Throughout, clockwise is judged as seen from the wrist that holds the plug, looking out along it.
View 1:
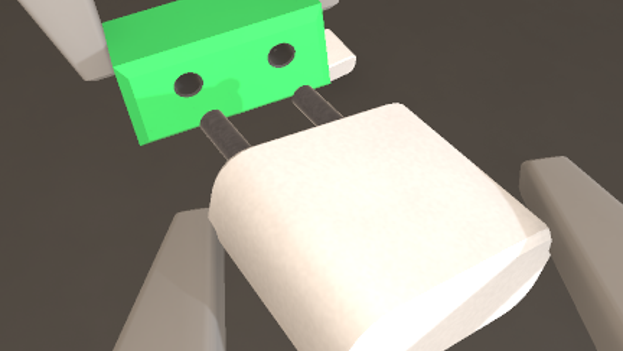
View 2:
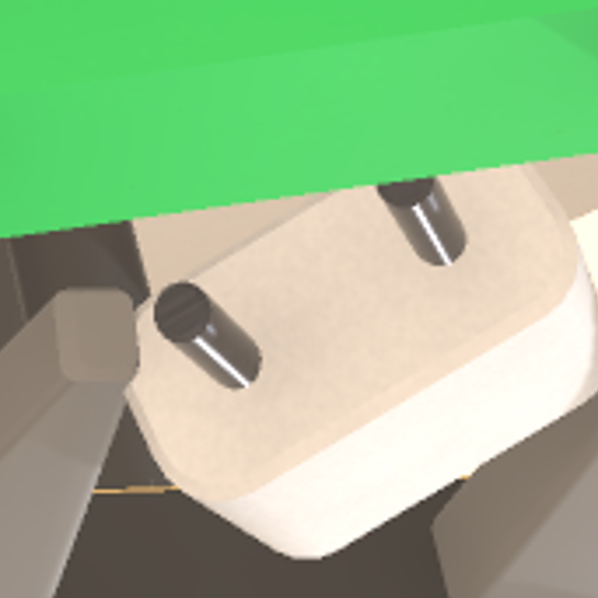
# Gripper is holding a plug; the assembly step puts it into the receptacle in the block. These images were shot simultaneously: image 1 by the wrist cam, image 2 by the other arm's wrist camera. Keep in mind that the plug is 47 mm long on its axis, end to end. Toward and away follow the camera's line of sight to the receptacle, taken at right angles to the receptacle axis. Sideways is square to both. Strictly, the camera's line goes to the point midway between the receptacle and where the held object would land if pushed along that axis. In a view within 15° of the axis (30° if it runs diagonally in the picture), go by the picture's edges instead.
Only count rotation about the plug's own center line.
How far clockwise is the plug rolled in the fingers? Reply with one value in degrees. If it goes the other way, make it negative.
20

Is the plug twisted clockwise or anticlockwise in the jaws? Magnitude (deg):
Clockwise, 20 degrees

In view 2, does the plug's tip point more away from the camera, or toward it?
Toward
